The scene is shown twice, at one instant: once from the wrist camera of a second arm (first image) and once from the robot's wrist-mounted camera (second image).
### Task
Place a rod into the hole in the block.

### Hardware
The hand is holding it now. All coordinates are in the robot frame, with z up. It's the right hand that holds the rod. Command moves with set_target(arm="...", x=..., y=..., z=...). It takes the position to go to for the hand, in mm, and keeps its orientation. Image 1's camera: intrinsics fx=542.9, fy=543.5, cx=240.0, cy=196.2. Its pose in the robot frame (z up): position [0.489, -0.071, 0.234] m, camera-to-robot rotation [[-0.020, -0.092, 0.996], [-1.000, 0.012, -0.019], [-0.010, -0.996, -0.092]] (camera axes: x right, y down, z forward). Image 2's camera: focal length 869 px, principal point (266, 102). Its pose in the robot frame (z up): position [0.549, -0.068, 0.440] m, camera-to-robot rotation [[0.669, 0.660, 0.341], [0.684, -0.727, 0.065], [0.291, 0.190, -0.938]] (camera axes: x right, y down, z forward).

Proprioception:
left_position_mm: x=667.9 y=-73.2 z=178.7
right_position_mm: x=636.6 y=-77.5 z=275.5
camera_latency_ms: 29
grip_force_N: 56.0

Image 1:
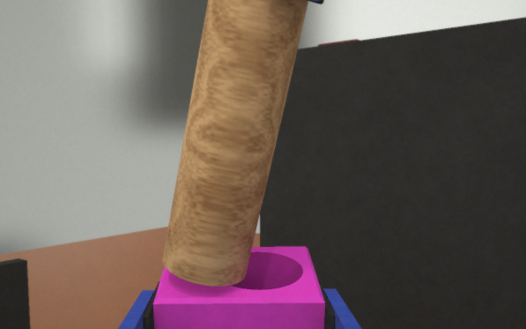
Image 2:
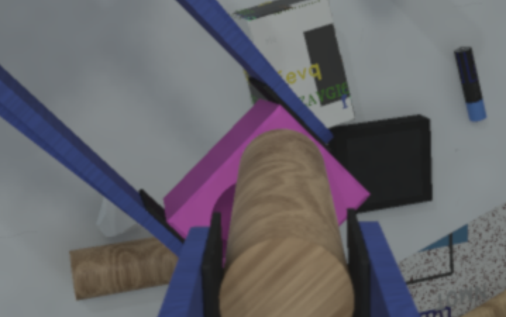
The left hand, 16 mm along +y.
set_target(arm="left", x=667.9, y=-57.2, z=178.7)
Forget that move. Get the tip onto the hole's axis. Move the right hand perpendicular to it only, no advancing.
set_target(arm="right", x=642.9, y=-94.7, z=276.9)
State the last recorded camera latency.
29 ms
